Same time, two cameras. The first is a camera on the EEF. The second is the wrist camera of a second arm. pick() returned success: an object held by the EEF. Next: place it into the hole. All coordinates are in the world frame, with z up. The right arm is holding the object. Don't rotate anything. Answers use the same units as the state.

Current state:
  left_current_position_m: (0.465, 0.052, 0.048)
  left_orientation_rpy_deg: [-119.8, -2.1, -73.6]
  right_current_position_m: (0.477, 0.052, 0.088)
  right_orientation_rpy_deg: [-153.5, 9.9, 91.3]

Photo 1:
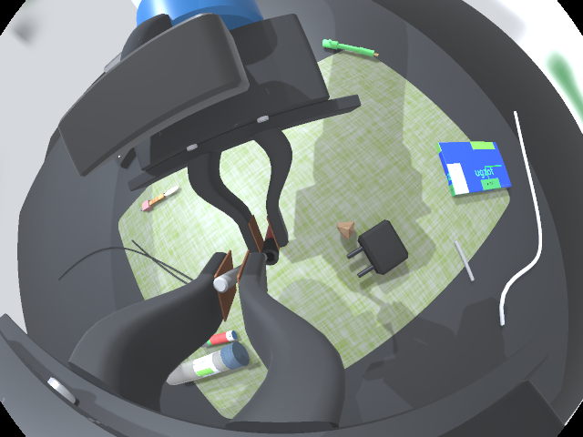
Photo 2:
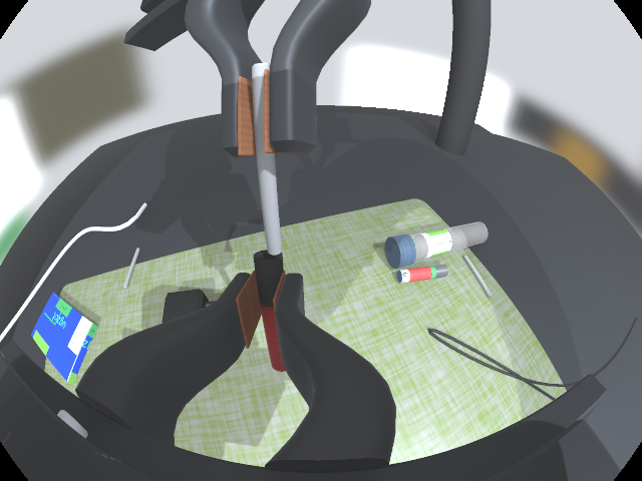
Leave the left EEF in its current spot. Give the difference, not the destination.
(0.000, 0.000, 0.000)
